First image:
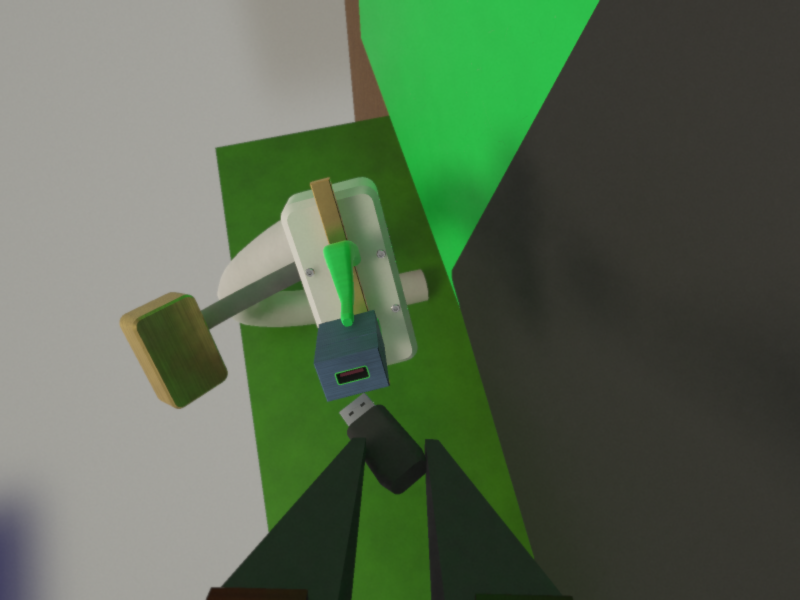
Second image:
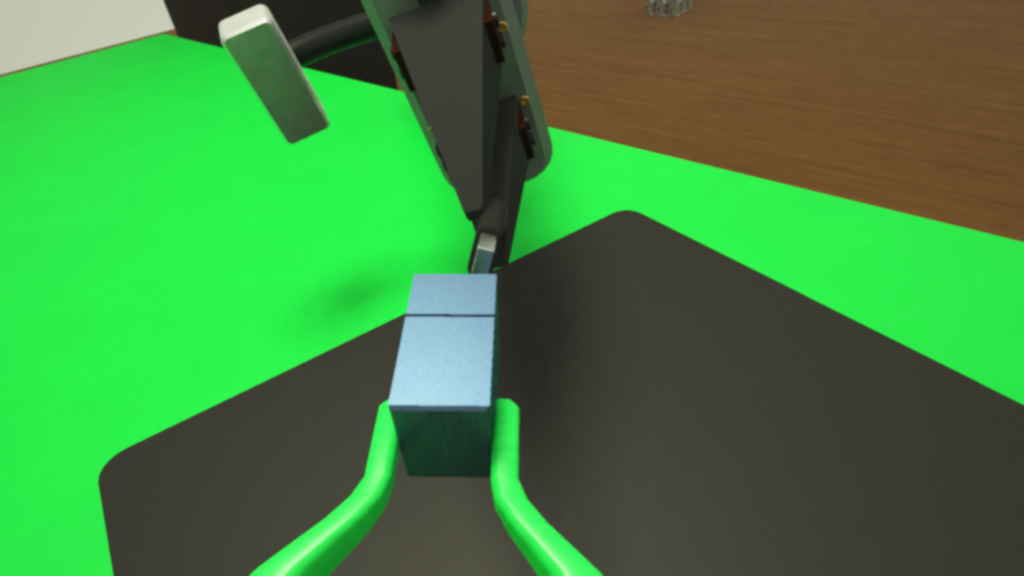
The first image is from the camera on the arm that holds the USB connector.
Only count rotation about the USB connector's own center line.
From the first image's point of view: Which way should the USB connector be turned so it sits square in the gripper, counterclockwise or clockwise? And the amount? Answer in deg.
Clockwise, 32 deg
